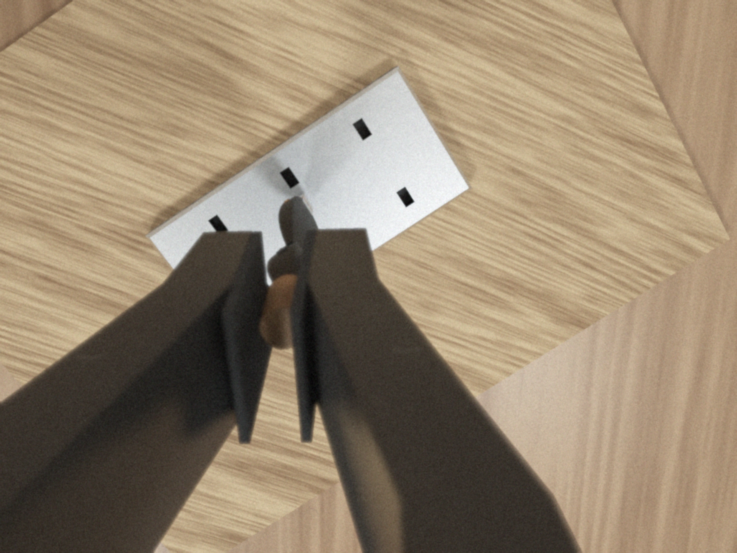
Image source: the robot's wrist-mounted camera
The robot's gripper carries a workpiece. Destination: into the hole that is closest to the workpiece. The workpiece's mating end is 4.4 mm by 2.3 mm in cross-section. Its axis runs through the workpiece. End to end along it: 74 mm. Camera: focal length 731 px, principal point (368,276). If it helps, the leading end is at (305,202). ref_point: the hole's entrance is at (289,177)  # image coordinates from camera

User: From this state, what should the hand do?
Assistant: Tilt the workpiece's back end 3° right and 5° up in the image, pivoting on its leading end. Roll it 2° counterclockwise, as seen from its back end. Move the workpiece 3.8 mm left and 5.7 mm up in the image. Then guide it straight in.
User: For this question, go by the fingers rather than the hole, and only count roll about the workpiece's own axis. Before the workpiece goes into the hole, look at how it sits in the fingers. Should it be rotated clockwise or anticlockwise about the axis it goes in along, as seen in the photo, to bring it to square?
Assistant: It should be rotated clockwise.
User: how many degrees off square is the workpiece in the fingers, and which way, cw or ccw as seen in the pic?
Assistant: 29° ccw
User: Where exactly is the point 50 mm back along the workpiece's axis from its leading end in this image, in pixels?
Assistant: (292,274)
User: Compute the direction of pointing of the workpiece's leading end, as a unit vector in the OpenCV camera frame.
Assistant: [-0.03, -0.37, 0.93]
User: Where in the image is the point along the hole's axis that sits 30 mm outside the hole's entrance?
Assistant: (287,198)
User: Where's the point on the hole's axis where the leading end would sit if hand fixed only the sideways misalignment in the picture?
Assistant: (289,180)
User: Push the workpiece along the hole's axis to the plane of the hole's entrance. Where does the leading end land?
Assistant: (304,199)
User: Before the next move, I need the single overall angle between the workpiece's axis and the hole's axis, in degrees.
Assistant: 6°
